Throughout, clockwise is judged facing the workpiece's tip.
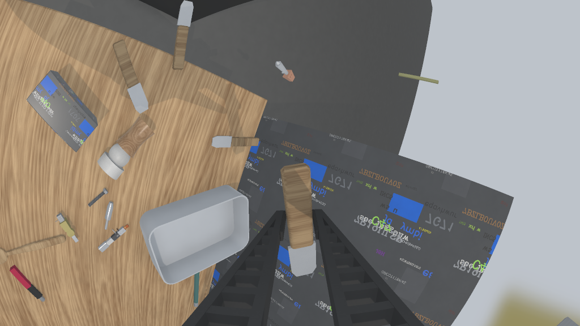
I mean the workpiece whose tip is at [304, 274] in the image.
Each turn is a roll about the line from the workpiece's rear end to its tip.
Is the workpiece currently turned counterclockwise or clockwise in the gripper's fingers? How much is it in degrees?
Clockwise, 12°
